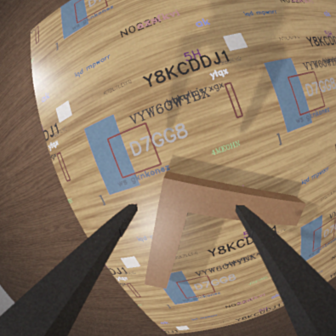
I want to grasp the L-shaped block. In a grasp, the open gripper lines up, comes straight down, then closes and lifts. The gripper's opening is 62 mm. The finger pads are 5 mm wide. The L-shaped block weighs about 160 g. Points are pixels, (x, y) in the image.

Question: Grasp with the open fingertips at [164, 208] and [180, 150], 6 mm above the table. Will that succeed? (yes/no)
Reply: no
